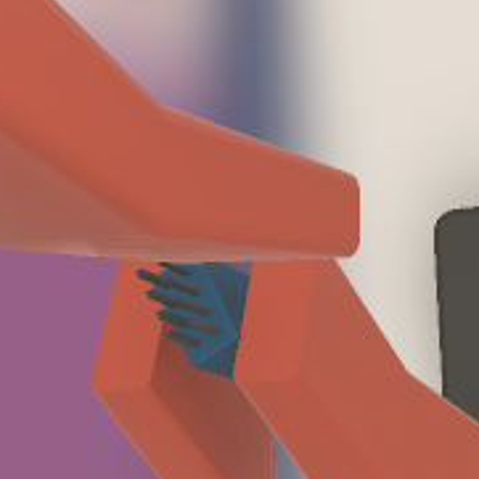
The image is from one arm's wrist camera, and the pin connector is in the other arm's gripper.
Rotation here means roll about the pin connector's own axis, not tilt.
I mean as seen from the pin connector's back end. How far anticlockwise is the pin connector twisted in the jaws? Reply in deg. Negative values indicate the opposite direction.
-27
